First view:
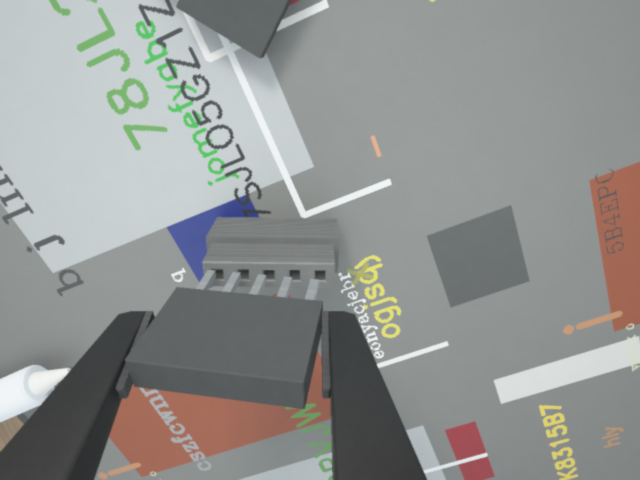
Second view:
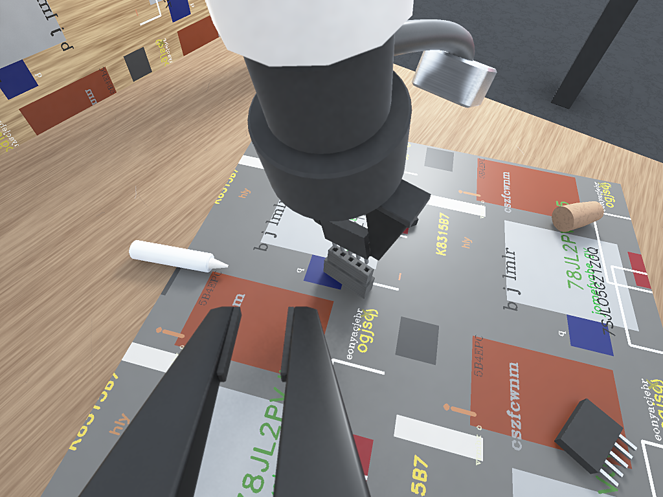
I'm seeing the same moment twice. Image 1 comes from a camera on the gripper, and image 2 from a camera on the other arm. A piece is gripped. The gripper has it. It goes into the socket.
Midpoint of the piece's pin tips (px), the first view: [262, 277]
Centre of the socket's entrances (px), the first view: [269, 275]
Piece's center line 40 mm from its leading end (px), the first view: [215, 380]
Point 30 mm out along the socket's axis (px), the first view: [257, 332]
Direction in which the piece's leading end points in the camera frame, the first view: [0.16, -0.52, 0.84]
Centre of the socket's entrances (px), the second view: [350, 259]
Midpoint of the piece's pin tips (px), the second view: [350, 254]
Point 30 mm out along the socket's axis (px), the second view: [354, 237]
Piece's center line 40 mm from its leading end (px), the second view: [344, 224]
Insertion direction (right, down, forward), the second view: [-0.05, 0.59, 0.81]
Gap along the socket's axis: 4 mm
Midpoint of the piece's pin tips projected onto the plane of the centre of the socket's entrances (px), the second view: [350, 257]
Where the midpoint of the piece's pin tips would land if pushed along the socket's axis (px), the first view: [263, 271]
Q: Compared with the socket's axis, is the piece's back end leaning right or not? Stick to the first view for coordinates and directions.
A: No
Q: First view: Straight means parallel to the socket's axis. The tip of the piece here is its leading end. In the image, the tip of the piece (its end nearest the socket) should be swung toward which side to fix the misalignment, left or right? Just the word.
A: left
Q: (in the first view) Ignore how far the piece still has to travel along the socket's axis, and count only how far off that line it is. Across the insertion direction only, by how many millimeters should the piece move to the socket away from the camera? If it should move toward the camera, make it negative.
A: +1 mm
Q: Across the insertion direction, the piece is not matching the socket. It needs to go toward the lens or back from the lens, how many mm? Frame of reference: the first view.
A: Back from the lens, 1 mm.
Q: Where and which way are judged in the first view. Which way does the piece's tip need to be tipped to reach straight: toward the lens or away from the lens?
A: Away from the lens, by 9°.
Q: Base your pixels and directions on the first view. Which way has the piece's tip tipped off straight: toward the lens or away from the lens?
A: Toward the lens, by 9°.
